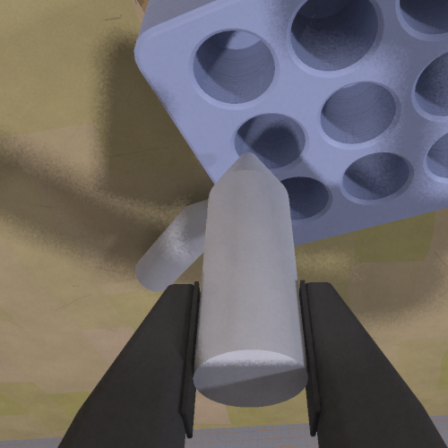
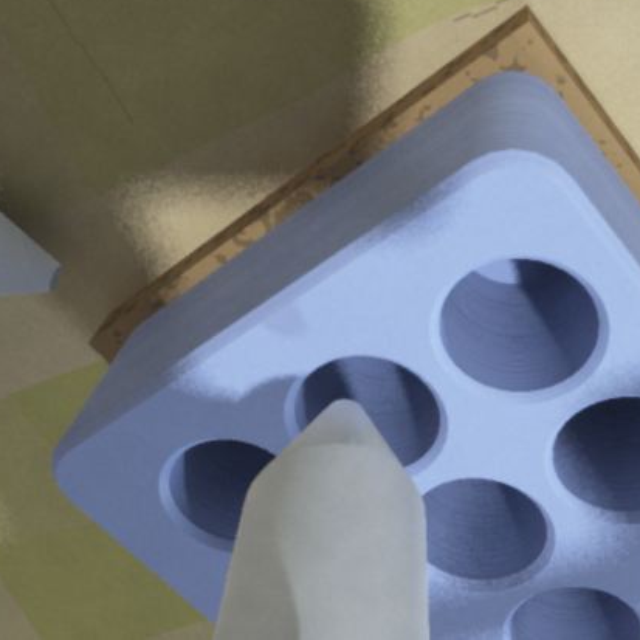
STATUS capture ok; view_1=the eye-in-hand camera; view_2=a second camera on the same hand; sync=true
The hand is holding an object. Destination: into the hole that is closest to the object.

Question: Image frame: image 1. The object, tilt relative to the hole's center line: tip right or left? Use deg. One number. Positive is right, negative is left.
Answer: 0
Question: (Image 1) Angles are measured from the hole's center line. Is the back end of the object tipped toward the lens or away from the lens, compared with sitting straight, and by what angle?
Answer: Toward the lens, 6°
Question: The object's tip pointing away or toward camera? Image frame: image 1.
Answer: away
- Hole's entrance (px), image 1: (269, 145)
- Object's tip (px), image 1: (248, 159)
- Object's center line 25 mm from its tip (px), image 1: (248, 213)
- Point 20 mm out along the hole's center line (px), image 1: (272, 189)
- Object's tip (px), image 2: (345, 415)
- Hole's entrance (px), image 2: (365, 422)
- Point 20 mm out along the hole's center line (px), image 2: (345, 517)
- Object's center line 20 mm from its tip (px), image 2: (335, 514)
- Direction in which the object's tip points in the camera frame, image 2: [0.00, -0.43, 0.90]
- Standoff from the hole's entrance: 7 mm
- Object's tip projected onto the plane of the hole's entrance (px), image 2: (352, 385)
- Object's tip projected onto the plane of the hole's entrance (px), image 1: (248, 145)
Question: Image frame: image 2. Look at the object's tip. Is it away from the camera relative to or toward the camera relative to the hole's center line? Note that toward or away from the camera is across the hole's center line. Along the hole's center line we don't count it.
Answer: Toward
